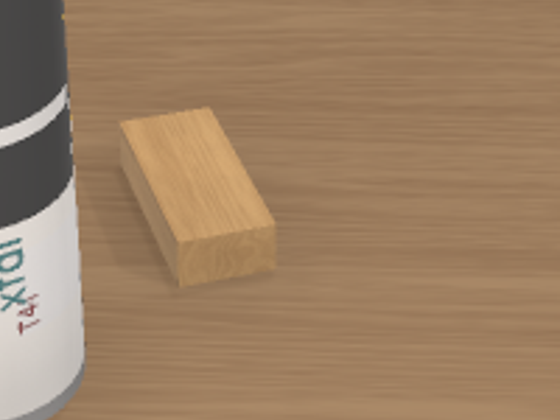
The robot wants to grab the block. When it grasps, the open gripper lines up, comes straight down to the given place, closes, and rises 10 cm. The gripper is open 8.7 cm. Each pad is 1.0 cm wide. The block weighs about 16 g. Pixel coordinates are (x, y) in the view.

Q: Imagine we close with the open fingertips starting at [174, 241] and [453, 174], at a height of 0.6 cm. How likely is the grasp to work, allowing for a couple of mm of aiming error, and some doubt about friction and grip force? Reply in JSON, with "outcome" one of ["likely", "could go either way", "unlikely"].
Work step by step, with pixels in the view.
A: Way in: a finger hits the block at [162, 204].
Answer: {"outcome": "unlikely"}
